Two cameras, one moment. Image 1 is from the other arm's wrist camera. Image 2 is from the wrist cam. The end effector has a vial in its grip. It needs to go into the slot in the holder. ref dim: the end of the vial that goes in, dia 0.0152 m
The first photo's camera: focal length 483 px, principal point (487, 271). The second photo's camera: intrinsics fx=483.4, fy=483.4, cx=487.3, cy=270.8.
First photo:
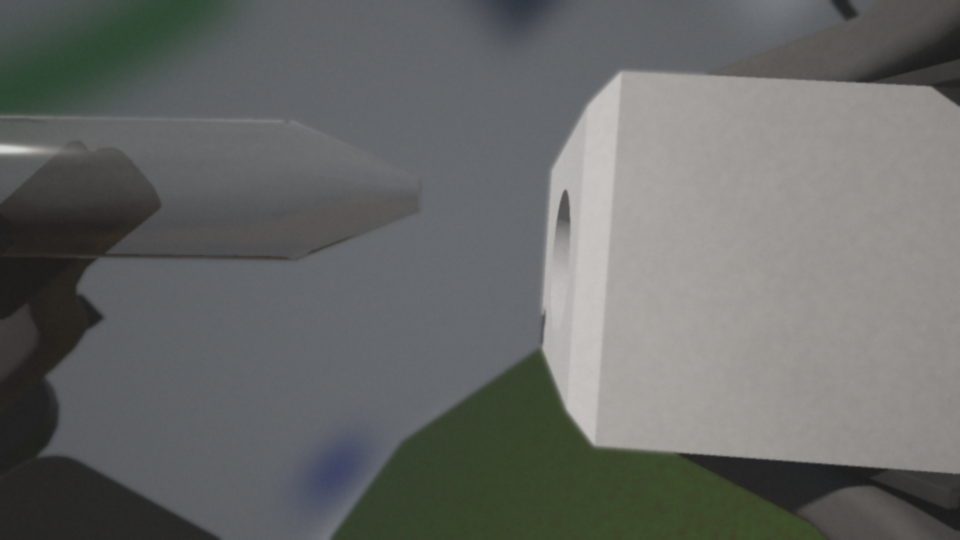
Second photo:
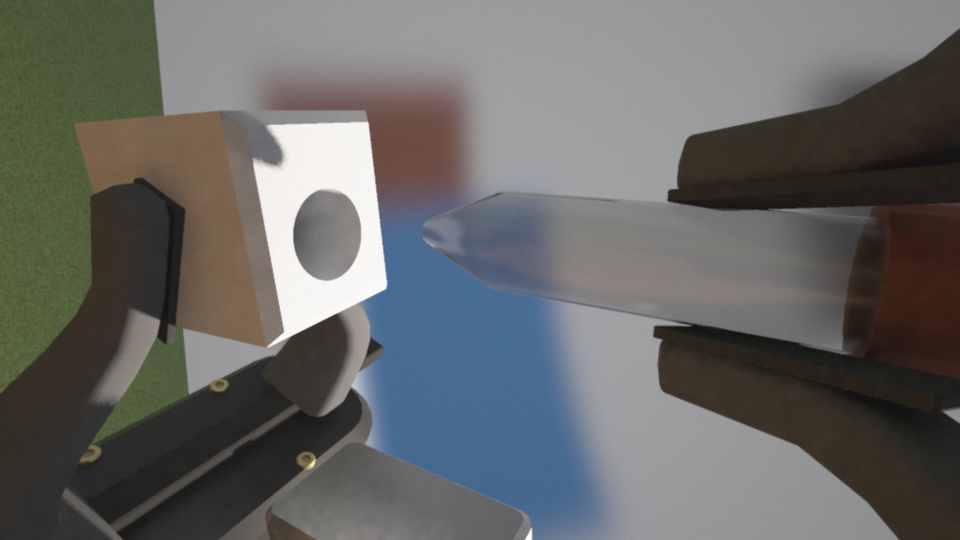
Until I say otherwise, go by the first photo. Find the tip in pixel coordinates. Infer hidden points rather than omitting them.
(420, 194)
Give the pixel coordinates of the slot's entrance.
(559, 261)
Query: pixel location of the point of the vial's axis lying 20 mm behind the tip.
(238, 191)
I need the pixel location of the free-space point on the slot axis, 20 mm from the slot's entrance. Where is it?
(378, 250)
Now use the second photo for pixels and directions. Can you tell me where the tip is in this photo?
(428, 230)
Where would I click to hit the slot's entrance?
(330, 234)
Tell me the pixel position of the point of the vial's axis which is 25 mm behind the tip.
(572, 249)
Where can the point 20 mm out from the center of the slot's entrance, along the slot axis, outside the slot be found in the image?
(429, 242)
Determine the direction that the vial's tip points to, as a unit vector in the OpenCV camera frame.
[-0.87, -0.14, 0.47]
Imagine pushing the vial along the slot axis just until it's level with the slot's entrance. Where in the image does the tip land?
(355, 226)
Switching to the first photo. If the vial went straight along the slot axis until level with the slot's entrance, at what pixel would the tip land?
(563, 202)
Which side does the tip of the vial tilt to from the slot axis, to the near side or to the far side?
Far side
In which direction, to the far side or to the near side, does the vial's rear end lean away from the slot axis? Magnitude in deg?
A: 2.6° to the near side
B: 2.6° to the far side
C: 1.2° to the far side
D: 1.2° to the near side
A
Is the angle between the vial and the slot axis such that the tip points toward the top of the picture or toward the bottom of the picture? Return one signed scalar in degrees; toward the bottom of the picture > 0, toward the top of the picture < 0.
-2.6
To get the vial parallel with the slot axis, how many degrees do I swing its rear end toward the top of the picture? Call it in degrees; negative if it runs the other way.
+2.6
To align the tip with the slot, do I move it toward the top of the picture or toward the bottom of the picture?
Down
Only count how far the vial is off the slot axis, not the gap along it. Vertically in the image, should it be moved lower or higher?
Lower
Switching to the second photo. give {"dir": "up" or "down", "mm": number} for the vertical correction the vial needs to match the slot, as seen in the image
{"dir": "down", "mm": 1.8}
